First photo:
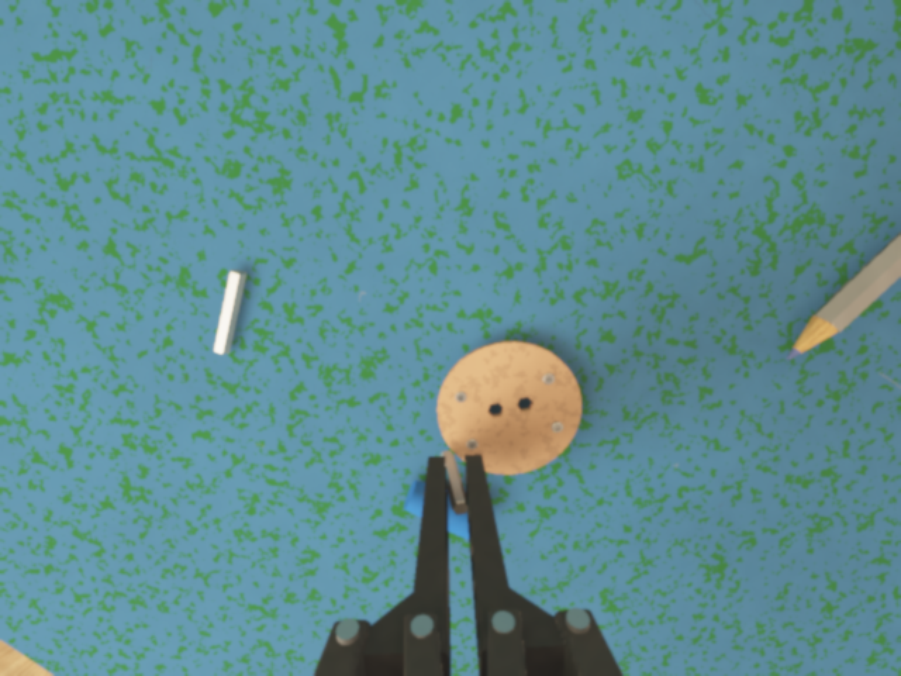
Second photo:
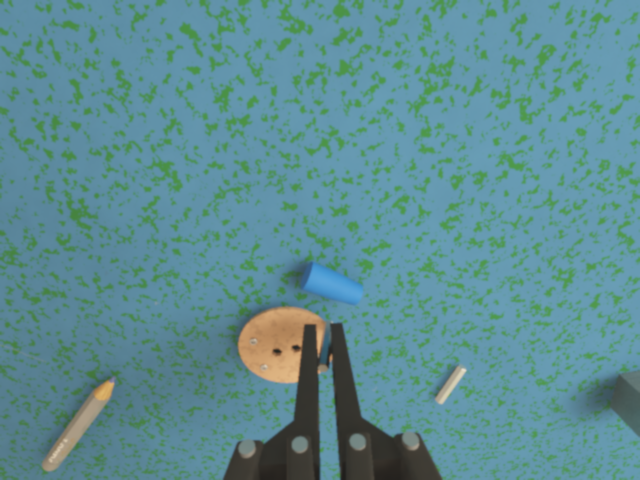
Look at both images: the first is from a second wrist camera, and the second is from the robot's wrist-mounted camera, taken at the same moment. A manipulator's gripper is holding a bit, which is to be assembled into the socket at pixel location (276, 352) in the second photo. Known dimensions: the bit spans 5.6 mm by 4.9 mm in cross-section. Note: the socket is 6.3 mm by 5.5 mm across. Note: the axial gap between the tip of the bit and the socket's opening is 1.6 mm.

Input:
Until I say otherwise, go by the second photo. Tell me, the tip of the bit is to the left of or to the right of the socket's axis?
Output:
Right
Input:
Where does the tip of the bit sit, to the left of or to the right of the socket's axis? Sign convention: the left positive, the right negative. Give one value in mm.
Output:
-27.9
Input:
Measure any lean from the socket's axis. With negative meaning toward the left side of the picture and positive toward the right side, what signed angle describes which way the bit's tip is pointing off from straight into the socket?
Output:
+9°
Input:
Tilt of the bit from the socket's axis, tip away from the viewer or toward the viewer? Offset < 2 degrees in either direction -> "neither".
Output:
neither
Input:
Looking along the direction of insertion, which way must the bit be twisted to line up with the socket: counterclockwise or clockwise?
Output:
counterclockwise
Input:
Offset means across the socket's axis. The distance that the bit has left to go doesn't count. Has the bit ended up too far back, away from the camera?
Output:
No
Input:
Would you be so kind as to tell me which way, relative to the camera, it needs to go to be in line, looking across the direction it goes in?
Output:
Away from the camera
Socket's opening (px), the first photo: [525, 404]
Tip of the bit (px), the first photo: [446, 456]
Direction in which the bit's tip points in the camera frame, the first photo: [-0.15, -0.29, 0.95]
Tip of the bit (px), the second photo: [329, 323]
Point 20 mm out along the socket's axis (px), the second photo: [273, 382]
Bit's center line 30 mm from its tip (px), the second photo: [323, 367]
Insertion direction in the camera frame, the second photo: [-0.03, -0.42, 0.91]
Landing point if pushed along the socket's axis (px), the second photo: [329, 322]
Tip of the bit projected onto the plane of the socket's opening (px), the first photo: [446, 453]
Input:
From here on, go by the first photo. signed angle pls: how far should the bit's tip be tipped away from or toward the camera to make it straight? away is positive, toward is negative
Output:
+2°
